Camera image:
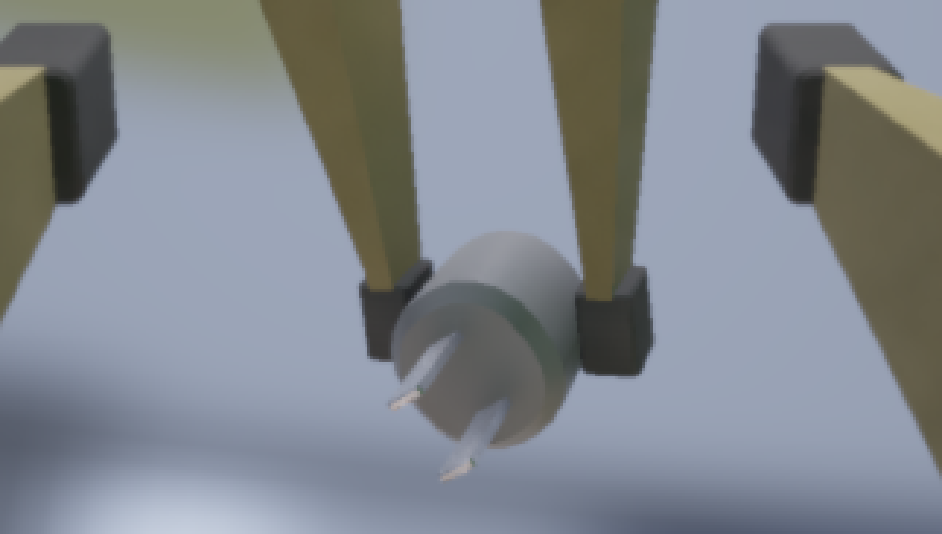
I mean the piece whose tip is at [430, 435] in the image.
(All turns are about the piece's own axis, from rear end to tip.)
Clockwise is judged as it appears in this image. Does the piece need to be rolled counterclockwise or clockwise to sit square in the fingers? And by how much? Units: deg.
clockwise, 31°
